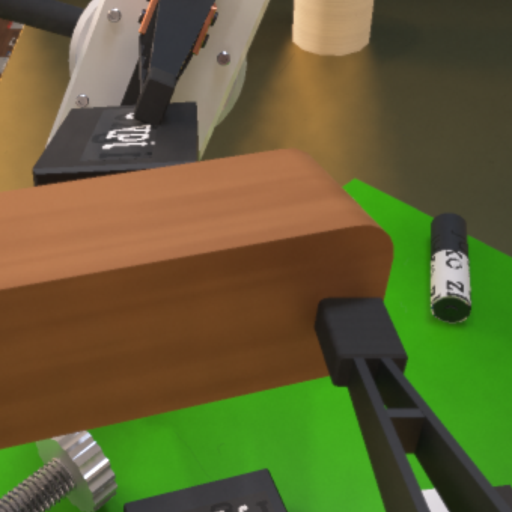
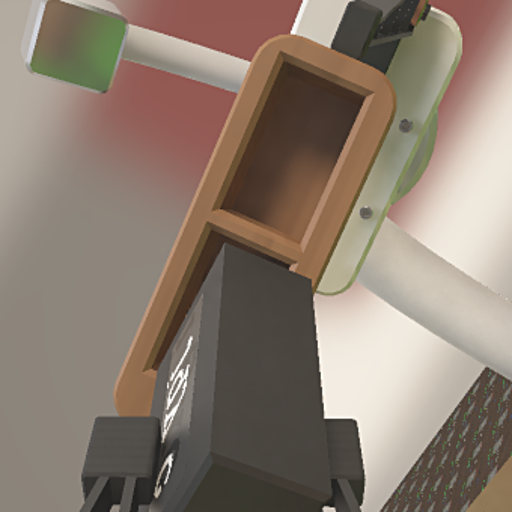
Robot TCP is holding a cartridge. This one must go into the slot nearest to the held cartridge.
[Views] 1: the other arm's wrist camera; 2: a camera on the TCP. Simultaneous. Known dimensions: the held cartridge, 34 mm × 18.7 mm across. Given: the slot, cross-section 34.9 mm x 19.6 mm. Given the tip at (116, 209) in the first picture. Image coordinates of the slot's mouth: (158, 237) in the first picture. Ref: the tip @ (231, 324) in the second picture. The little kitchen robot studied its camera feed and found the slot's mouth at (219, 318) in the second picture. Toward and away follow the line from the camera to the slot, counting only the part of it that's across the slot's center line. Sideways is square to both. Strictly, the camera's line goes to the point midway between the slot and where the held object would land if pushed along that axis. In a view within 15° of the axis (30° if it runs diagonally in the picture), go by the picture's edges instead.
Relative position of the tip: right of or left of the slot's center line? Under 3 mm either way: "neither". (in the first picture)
left
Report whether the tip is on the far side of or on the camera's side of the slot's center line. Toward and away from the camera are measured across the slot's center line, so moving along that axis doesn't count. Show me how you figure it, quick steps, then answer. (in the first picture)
Tip at (116, 209), slot at (158, 237)
Gap along the axis ≈ 17.2 mm
Pushed straight in, it lands at (143, 257)
Its miss has a component of 10.3 px away from the camera
Scale that way ≈ 3.97 px/mm
Offset = 10.3 / 3.97 = 2.6 mm
Answer: far side
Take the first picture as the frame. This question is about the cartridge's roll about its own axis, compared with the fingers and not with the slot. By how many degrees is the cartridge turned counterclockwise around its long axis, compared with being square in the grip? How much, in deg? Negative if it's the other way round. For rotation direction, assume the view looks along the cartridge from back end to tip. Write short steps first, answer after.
Across its tip, its midline runs from (40, 212) to (194, 206)
Square in the fingers, that would run from (44, 180) to (188, 237)
So it's rolled about 25° clockwise
Answer: -25
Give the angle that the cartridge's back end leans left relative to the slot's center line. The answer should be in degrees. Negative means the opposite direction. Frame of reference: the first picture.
-13
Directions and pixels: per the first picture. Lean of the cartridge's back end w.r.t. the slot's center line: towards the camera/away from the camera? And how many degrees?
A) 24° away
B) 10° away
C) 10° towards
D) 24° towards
A
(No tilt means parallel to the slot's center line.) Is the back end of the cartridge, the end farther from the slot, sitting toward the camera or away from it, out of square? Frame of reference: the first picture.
Away from it
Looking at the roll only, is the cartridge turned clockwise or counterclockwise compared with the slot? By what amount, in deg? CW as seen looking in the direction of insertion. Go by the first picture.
3° clockwise
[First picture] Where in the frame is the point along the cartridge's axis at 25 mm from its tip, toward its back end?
(125, 174)
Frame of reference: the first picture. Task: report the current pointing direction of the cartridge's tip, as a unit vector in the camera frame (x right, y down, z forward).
[-0.12, 0.29, -0.95]
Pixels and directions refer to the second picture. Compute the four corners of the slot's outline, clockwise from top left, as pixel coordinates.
(210, 229), (290, 265), (227, 405), (149, 369)
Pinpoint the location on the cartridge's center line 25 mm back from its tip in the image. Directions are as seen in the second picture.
(227, 401)
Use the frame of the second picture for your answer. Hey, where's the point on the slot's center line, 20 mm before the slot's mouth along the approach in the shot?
(205, 330)
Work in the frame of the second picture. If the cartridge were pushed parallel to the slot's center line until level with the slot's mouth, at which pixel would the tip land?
(241, 314)
